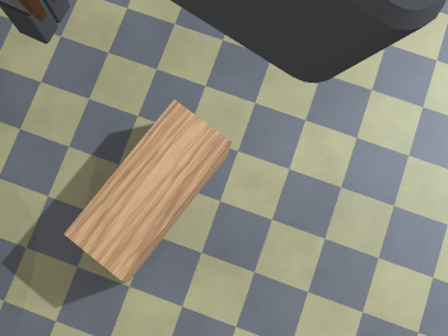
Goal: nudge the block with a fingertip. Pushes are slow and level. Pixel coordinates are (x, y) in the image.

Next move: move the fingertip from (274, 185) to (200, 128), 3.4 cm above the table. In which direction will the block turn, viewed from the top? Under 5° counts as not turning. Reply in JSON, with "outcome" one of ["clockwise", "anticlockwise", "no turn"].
{"outcome": "anticlockwise"}

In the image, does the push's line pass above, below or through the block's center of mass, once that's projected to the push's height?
Above it

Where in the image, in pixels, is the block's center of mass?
(151, 192)

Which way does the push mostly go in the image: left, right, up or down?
left
